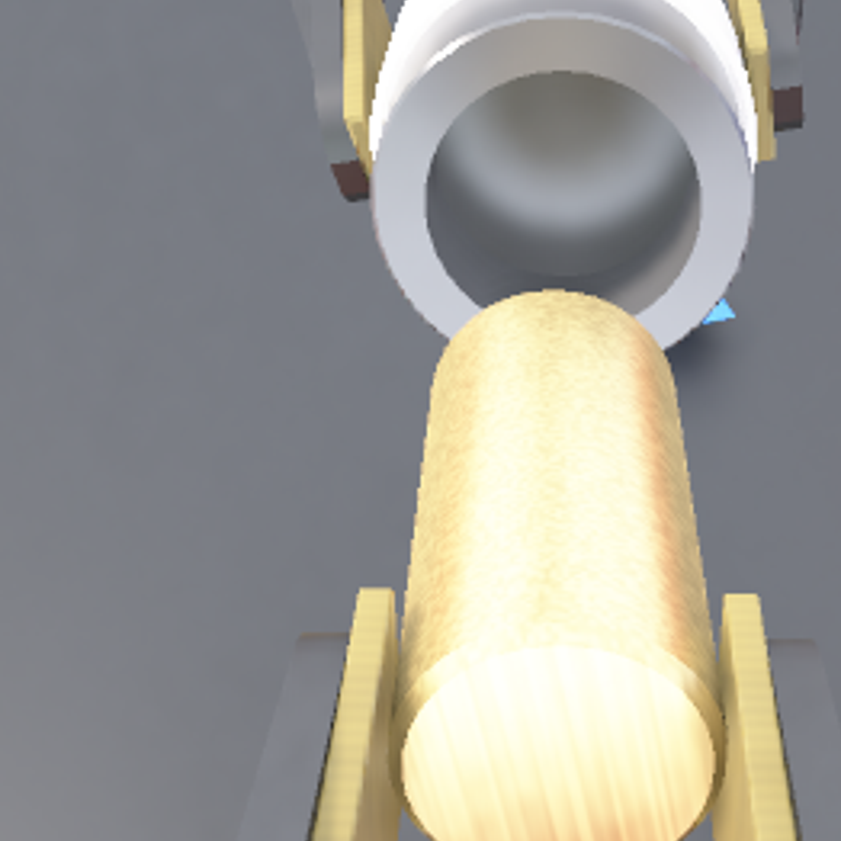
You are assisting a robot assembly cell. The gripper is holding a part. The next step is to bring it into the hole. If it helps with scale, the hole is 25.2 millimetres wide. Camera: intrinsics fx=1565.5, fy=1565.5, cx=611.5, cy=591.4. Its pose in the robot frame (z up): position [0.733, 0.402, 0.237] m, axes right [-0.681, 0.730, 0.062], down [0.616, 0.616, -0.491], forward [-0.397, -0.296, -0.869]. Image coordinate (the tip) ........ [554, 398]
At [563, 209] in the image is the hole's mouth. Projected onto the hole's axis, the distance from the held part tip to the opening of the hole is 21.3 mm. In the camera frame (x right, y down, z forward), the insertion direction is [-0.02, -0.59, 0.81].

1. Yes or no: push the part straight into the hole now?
No. Shift the part 7.8 mm toward the camera. Then push it straight in.

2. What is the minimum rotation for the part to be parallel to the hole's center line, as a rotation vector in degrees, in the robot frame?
[-1, 1, -1]

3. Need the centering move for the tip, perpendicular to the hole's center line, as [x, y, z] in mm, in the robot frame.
[-2.6, -1.9, 7.1]

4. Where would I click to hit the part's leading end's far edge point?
[552, 492]

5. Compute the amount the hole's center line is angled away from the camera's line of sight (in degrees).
22.4°

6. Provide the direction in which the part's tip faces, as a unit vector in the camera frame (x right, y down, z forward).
[-0.04, -0.57, 0.82]

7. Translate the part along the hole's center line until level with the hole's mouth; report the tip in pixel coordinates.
[556, 287]

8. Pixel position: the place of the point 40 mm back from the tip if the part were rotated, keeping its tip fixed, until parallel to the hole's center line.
[546, 712]
